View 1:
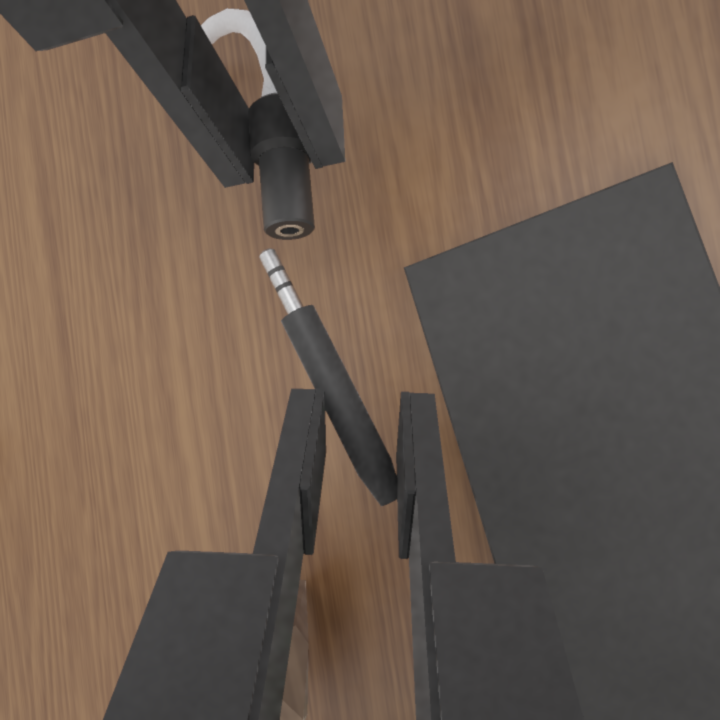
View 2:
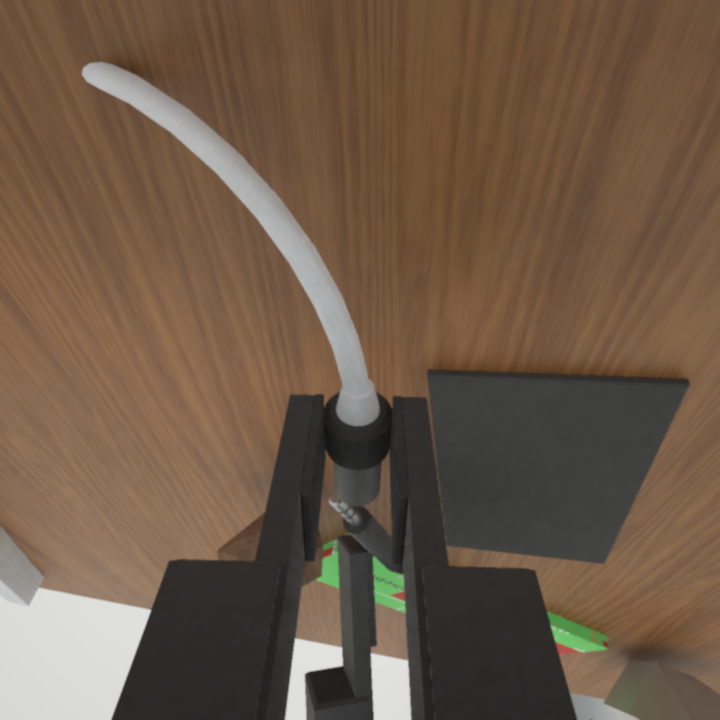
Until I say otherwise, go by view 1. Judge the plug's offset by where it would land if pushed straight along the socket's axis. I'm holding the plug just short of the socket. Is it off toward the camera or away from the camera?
It's off away from the camera.
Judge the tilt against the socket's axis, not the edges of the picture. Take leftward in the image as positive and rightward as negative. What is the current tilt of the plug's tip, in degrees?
22°
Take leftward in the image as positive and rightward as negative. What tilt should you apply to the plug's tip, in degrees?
-22°
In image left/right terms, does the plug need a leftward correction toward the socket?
No
